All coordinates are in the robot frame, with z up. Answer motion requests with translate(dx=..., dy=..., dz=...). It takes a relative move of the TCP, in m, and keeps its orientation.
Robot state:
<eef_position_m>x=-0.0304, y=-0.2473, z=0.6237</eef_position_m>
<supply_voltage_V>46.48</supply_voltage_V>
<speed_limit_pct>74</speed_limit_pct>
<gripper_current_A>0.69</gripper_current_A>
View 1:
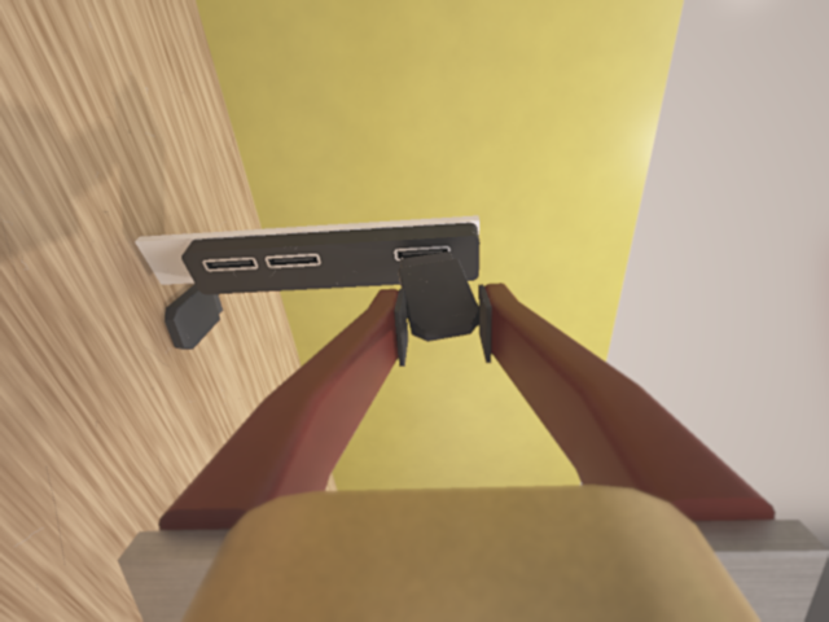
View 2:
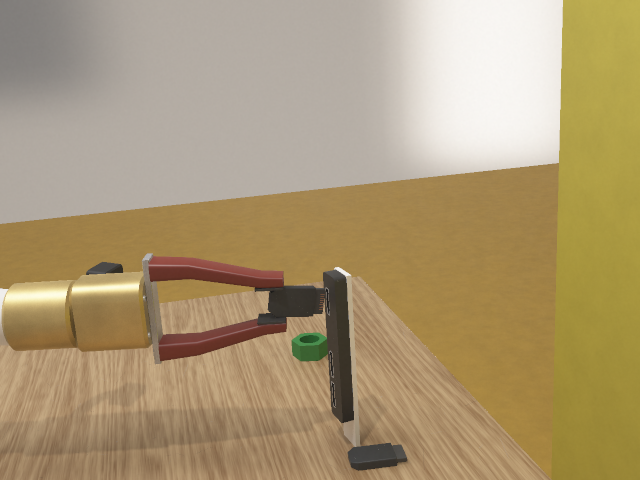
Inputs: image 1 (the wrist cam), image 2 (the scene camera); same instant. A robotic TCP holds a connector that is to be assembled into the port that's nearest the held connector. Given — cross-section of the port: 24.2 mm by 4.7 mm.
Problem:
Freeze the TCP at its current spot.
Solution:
translate(dx=0.0000, dy=0.0000, dz=0.0000)
